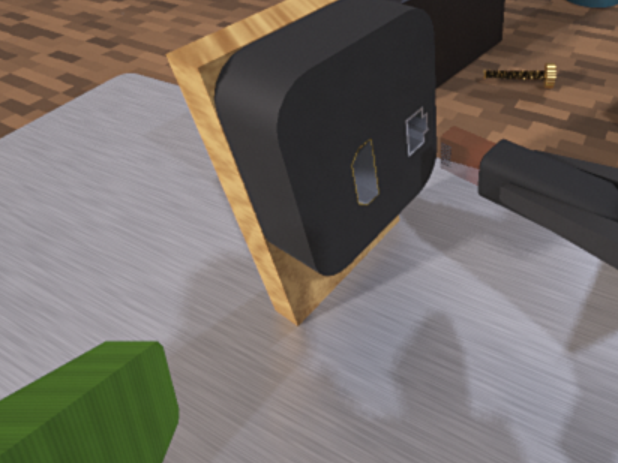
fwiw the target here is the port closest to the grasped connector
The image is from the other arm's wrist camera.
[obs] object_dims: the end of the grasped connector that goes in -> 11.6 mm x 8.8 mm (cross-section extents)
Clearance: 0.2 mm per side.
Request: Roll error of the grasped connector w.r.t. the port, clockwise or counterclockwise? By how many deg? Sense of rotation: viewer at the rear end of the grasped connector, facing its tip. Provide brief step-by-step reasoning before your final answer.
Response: Across its tip, its midline runs from [445, 161] to [446, 130]
Matched to the port, that would run from [446, 161] to [446, 130]
So it's rolled about 2° clockwise
Final answer: Clockwise, 2°
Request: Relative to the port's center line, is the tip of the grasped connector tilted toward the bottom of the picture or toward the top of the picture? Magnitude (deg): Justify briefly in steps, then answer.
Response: Tip at [446, 146]
30 mm back along its center line: [539, 188]
If it were straight, that would be at [542, 184]
The difference has a component of 5.0 px toward the bottom of the picture
At about 3.81 px/mm, that's 5.0 / 3.81 = 1.3 mm
Its rear end leans asin(1.3 / 30) = 2° that way, so its tip points toward the top of the picture
Final answer: Up, 2°
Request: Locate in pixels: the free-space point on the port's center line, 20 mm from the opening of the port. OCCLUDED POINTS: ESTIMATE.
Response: [473, 154]
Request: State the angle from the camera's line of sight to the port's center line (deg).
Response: 61°
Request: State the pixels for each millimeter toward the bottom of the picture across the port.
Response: 3.3
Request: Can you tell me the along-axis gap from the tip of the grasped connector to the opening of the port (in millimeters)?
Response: 11.0 mm
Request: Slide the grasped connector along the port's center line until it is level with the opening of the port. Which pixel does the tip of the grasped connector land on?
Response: [415, 134]
